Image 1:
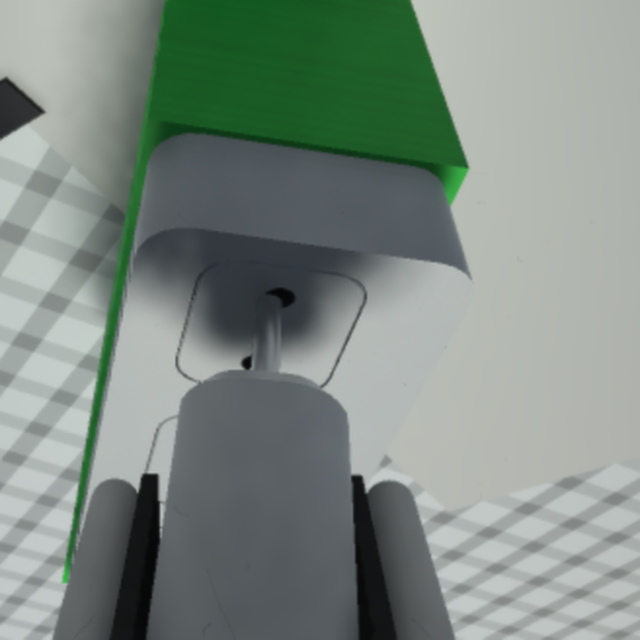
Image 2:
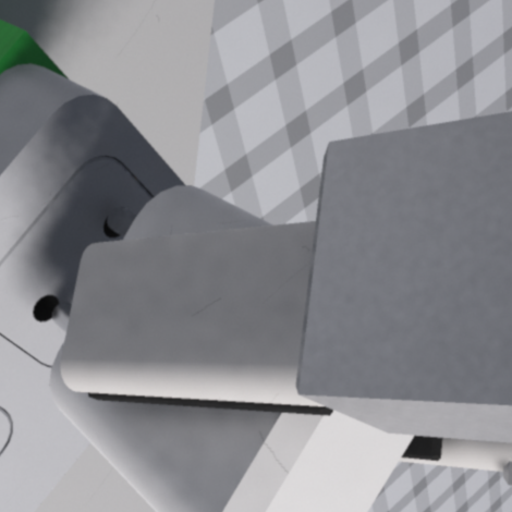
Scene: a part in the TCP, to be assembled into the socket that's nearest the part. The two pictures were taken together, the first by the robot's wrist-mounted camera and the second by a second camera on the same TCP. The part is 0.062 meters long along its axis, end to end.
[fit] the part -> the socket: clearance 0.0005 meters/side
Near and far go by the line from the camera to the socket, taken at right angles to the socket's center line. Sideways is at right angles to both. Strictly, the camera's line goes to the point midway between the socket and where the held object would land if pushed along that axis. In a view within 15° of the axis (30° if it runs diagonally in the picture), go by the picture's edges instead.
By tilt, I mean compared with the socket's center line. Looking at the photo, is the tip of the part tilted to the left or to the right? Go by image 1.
To the right.
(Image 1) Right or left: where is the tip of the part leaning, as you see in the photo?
right
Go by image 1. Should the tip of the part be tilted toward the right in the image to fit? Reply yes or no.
no
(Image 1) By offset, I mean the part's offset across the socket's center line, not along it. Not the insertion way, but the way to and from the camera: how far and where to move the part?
1.0 mm farther from the camera
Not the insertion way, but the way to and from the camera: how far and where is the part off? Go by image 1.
1.0 mm too close to the camera
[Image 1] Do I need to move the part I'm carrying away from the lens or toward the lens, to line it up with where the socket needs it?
I need to move it away from the lens.
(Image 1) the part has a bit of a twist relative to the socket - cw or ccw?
ccw
